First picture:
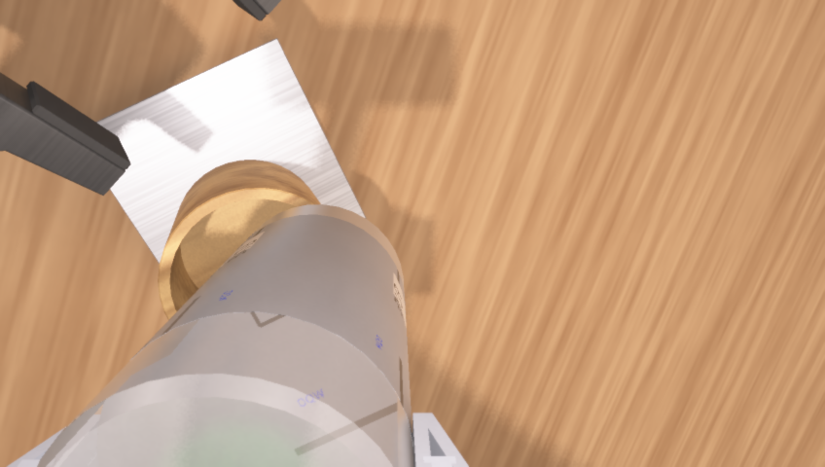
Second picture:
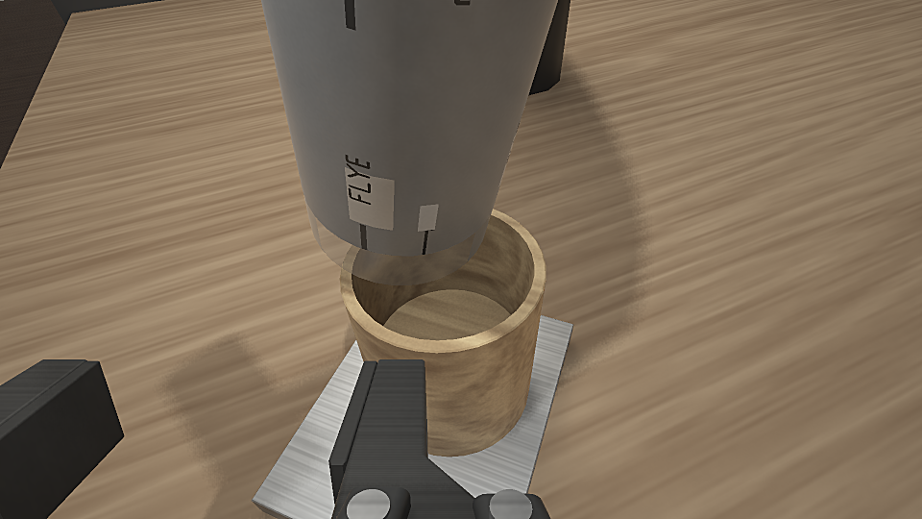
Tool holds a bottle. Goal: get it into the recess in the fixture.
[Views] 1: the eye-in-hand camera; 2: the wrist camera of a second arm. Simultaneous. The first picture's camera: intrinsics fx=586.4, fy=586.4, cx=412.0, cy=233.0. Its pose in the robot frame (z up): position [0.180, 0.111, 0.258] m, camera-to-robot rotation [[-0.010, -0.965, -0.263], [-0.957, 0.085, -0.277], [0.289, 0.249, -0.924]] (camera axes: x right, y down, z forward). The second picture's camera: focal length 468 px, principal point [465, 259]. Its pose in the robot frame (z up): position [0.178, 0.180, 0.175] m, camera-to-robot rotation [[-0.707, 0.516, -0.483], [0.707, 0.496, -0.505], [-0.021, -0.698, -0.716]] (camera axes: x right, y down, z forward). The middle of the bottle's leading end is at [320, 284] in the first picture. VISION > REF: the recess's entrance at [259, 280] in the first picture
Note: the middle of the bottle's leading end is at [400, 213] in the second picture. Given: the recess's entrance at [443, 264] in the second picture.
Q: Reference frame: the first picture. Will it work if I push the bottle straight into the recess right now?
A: Not yet. Swing the bottle's tail end 14° right and 4° away from the camera, pivoting on its leading end. Move the bottle 17.6 mm left and 3.8 mm towards the camera. Then guide it straight in.
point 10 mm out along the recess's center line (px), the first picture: [261, 291]
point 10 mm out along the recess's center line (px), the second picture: [441, 239]
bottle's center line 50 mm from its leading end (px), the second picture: [408, 64]
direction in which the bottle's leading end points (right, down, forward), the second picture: [-0.15, 0.53, 0.83]
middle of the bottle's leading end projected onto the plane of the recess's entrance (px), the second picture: [404, 234]
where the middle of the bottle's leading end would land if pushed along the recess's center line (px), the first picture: [316, 275]
